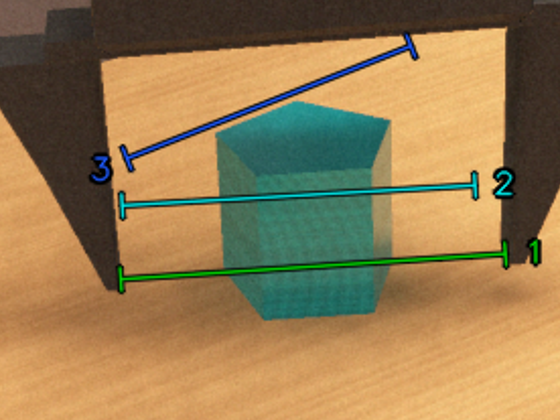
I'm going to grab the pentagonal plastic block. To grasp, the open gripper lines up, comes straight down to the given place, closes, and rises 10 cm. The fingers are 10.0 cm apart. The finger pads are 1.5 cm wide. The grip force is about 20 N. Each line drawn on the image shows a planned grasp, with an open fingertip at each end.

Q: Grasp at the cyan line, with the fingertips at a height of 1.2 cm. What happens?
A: It slips out as the fingers close.
